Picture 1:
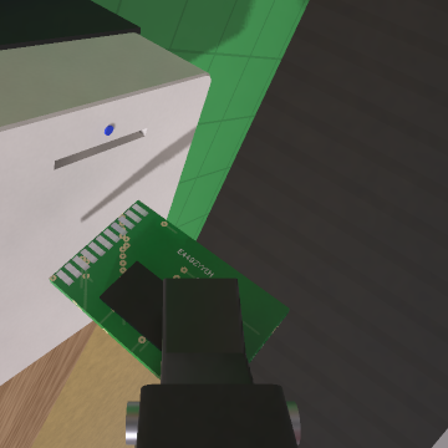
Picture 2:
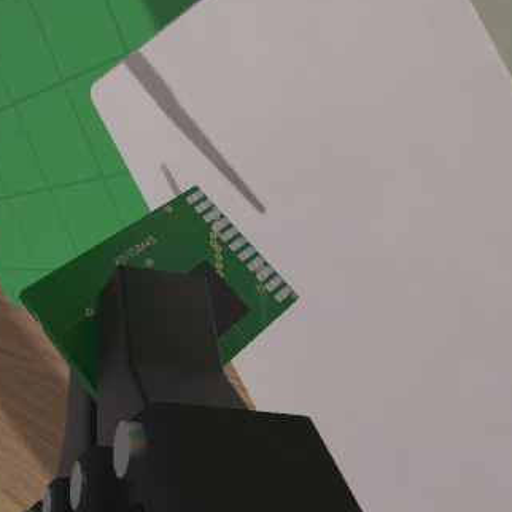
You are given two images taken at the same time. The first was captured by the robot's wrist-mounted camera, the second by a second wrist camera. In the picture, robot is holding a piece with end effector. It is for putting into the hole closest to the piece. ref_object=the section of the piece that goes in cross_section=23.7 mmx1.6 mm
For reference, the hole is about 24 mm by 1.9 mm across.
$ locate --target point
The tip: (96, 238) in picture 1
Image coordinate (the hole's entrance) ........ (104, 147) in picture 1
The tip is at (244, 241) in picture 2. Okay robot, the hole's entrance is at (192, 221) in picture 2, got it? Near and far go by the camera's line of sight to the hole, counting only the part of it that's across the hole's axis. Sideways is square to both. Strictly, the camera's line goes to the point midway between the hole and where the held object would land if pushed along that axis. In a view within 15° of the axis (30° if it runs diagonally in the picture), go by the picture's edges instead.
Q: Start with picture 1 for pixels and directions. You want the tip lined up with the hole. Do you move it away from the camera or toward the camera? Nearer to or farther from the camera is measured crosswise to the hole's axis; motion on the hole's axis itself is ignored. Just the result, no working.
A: Toward
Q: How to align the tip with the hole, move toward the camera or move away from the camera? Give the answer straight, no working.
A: Toward
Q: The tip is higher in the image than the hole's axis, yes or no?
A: No
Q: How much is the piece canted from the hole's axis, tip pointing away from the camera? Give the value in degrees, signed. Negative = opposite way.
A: 0
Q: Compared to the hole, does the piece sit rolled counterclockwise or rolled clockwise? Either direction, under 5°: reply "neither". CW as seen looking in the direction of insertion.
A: Counterclockwise
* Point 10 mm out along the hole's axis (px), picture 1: (143, 174)
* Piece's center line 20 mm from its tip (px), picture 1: (174, 301)
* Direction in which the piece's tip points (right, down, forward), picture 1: [-0.76, -0.53, 0.38]
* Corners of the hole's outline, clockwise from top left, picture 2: (159, 165), (165, 162), (226, 277), (219, 279)
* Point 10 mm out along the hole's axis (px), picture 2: (156, 245)
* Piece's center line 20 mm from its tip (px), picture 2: (160, 303)
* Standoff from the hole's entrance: 6.2 mm
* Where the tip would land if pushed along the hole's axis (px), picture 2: (266, 224)
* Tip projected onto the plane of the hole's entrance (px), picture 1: (74, 221)
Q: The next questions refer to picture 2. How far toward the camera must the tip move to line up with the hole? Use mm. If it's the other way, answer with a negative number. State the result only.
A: -14.7
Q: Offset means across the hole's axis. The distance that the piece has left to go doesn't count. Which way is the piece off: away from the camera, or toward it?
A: toward
